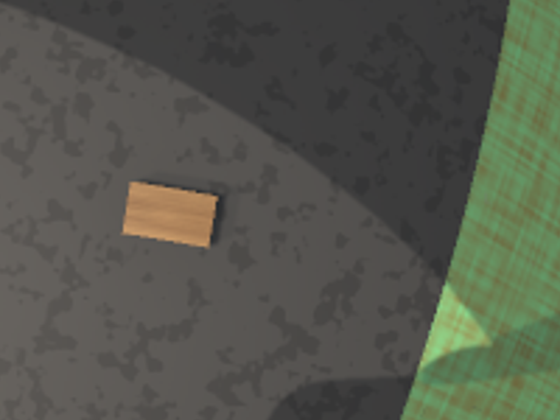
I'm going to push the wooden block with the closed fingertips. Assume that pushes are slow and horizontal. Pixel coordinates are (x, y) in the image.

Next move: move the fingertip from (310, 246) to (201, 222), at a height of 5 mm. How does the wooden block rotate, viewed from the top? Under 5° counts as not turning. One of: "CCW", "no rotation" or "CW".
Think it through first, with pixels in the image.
In the image, it goes mostly left.
The center of mass is at (168, 214).
The push's line passes through the center of mass.
Pushing left, through the center of mass, slides it with almost no turn.
Answer: no rotation
